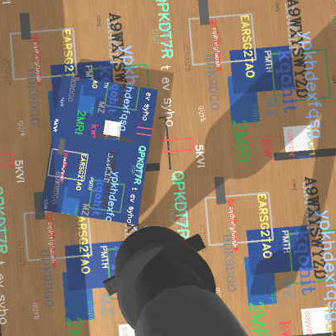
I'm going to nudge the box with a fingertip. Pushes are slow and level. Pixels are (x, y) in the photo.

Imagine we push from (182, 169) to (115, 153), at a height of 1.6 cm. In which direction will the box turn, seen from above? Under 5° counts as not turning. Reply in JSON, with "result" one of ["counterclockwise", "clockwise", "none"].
{"result": "none"}
